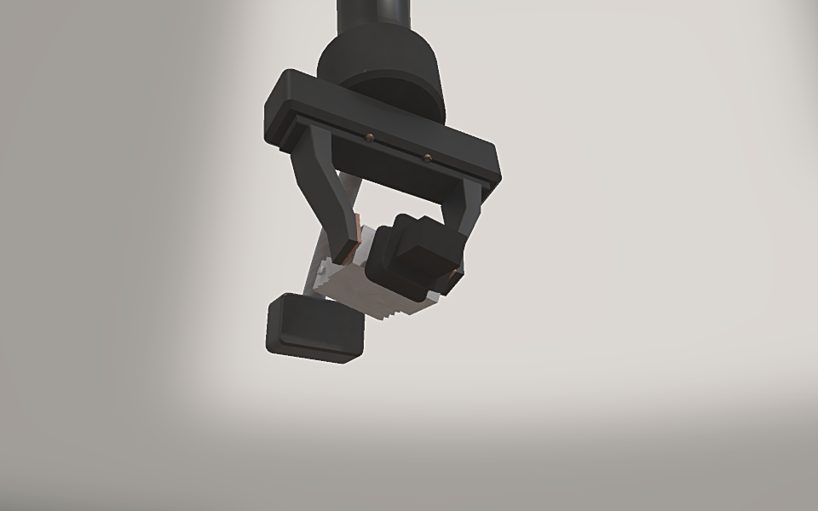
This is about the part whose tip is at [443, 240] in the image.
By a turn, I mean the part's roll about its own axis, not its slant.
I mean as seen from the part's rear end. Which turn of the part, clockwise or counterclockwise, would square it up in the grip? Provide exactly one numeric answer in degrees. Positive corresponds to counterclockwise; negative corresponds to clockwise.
-9

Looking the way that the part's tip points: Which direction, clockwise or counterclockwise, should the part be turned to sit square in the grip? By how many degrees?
Clockwise, 9°

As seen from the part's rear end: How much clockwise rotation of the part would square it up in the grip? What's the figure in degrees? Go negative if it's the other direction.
9

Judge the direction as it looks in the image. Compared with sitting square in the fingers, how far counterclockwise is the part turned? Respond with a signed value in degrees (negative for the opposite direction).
-9
